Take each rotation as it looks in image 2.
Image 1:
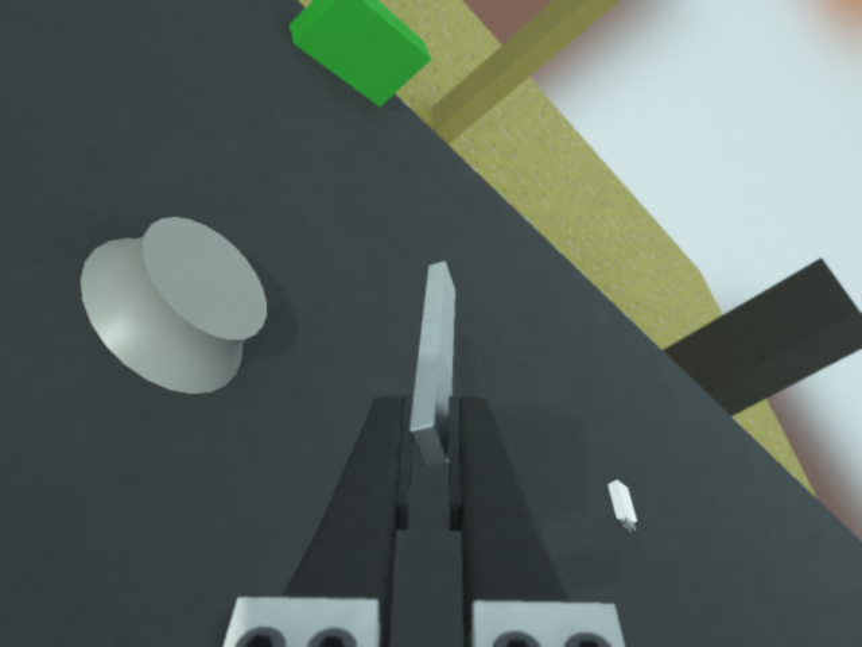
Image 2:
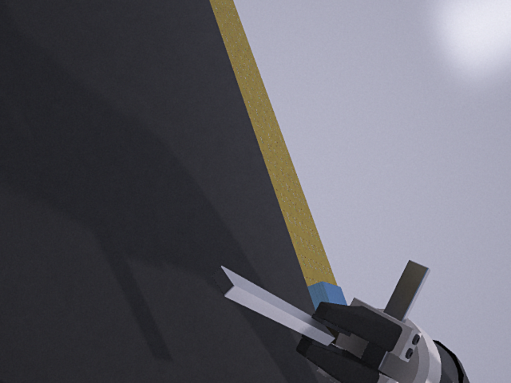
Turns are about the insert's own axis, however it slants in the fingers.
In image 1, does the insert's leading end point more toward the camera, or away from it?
Away
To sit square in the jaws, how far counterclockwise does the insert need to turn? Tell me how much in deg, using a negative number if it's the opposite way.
19
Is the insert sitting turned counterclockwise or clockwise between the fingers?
Clockwise
